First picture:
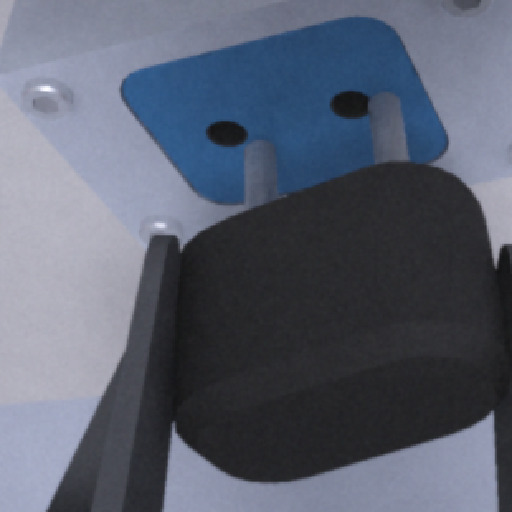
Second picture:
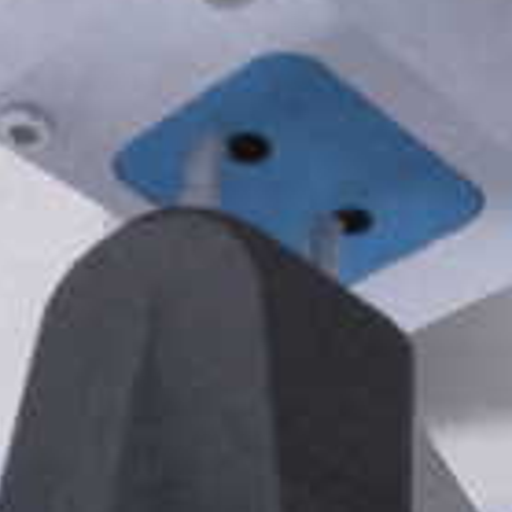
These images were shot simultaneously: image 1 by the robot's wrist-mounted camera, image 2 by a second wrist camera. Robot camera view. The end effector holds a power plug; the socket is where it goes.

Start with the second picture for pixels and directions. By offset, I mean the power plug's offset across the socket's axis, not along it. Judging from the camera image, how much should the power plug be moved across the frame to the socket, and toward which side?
4 mm toward the right
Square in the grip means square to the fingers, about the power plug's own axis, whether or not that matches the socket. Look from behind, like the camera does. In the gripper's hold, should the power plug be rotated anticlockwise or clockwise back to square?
It should be rotated clockwise by 27 degrees.
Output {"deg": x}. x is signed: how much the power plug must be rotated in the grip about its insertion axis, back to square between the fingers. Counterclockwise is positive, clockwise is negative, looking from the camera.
{"deg": -27}
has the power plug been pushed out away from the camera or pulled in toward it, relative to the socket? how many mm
pulled in toward the camera, 4 mm
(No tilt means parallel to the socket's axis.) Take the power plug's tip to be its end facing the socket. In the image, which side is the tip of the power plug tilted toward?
Right
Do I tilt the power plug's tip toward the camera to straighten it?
Yes.
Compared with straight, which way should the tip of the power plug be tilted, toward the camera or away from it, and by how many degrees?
Toward the camera, 4°
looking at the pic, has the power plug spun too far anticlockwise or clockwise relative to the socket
anticlockwise
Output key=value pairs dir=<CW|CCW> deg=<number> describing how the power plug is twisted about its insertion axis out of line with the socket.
dir=CCW deg=4
